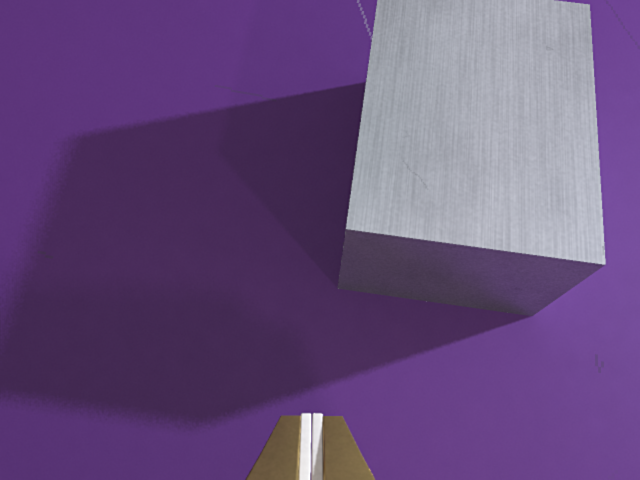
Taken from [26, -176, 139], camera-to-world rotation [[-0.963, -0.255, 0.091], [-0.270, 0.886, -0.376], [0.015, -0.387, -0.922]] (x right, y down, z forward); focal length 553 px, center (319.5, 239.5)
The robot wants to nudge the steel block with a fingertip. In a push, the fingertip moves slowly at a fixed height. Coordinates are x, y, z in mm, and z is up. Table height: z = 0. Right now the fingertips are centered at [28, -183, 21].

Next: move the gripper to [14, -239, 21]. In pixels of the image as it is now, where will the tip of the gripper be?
[433, 208]

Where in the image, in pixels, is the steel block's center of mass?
[458, 152]

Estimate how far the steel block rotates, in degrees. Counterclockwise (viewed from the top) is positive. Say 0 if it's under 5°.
0

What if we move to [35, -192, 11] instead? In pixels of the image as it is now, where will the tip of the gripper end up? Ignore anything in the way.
[293, 385]

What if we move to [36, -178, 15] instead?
[267, 445]
